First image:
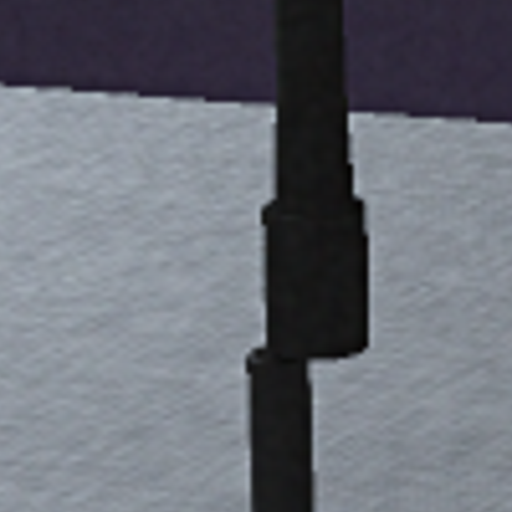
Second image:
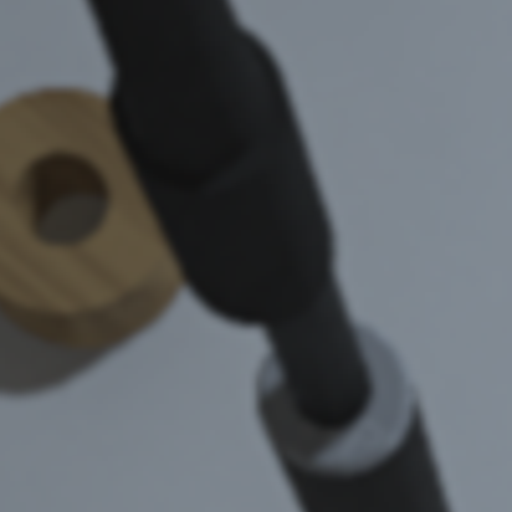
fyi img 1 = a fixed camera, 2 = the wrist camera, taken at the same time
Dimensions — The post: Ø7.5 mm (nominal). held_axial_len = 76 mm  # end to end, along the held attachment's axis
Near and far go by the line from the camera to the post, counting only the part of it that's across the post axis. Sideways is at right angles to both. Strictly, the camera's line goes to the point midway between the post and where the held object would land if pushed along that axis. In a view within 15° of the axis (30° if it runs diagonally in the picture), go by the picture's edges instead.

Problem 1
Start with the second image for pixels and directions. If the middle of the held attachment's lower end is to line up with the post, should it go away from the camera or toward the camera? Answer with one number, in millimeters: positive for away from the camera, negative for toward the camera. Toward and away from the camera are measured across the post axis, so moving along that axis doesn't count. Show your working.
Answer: The second image: bottom at (257, 250), post at (256, 190)
The first image: bottom at (318, 347), post at (278, 351)
Let g be the gap along the axis, d the offset away from the second image's camera, and s the offset to the right in the second image
s ≈ -1.6 mm
In the second image it looks -3.6 mm out along the axis: 0.55 g + 0.84 d + 0.01 s = -3.6
In the first image it looks 0.2 mm out along the axis: 0.96 g - 0.12 d + 0.26 s = 0.2
Solving: g = 0.1 mm, d = -4.3 mm
So: +4.3
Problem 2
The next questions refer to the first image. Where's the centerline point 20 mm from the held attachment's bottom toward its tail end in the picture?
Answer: (313, 183)
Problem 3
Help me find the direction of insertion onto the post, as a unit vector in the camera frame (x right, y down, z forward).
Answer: [0.09, 0.93, 0.35]
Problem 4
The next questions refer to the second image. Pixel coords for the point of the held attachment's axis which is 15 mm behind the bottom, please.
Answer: (206, 123)
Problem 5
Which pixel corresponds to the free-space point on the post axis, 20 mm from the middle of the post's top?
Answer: (186, 4)
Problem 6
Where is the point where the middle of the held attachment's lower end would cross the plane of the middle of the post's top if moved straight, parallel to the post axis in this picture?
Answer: (257, 251)
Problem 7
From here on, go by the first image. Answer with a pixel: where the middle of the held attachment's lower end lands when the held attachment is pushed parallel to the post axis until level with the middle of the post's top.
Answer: (318, 348)
